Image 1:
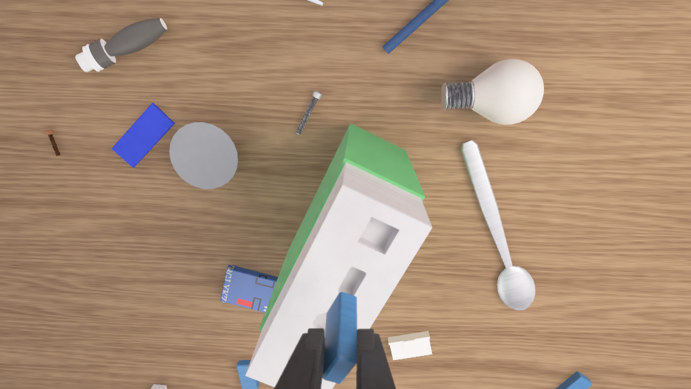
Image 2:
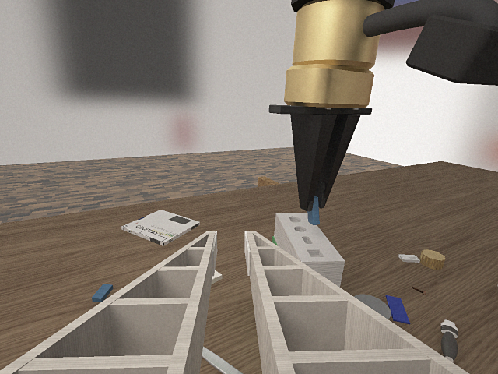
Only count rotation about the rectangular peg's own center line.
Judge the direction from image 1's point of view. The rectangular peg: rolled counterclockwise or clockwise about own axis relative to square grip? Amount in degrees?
Clockwise, 26 degrees
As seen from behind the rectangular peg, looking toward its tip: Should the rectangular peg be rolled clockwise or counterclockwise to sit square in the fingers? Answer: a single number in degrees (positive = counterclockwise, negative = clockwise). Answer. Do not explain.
+26
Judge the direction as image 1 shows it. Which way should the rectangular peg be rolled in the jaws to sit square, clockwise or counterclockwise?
Counterclockwise
